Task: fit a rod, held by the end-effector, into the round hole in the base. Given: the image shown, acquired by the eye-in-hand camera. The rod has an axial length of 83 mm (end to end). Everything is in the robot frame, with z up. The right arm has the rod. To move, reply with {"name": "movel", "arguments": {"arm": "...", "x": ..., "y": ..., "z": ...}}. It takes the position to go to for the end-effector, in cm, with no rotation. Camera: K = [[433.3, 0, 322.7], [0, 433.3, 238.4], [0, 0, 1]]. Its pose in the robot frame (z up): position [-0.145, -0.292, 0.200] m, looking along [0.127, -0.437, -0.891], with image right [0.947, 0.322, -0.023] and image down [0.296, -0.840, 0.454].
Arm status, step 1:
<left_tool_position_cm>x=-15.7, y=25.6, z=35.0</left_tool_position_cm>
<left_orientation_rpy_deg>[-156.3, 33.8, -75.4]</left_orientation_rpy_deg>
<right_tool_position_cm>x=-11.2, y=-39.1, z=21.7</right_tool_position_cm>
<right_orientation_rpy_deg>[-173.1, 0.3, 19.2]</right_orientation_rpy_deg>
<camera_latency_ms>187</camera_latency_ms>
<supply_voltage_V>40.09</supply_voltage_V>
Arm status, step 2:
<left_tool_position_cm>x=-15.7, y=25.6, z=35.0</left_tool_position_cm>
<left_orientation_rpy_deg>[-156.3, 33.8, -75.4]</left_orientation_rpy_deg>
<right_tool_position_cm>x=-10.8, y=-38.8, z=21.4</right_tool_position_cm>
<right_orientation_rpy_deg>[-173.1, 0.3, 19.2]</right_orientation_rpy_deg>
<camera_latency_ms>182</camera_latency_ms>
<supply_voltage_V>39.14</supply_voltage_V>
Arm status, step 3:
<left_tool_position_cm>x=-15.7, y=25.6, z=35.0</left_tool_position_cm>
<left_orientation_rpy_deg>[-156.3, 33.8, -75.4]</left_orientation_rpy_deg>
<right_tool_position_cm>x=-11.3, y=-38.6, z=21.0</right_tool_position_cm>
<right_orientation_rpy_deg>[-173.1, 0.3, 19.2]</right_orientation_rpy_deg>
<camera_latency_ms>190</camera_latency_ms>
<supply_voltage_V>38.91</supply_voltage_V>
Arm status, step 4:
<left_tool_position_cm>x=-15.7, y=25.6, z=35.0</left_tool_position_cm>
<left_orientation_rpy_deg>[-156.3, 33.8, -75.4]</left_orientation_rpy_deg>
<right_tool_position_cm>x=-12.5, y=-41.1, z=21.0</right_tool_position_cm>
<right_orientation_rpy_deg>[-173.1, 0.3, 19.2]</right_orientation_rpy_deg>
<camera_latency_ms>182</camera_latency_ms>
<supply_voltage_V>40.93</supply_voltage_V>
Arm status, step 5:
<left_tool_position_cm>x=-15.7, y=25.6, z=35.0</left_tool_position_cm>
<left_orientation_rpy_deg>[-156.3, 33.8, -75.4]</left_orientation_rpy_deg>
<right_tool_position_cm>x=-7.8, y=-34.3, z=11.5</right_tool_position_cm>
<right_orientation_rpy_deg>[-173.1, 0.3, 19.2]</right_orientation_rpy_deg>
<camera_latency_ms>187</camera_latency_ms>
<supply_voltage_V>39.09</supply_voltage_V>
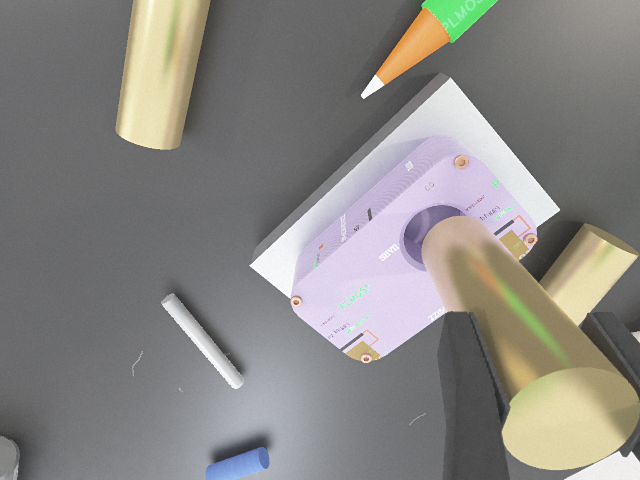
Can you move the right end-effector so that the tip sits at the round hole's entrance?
{"name": "movel", "arguments": {"arm": "right", "x": -8.2, "y": -34.5, "z": 10.6}}

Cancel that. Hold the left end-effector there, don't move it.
{"name": "movel", "arguments": {"arm": "left", "x": -15.7, "y": 25.6, "z": 35.0}}
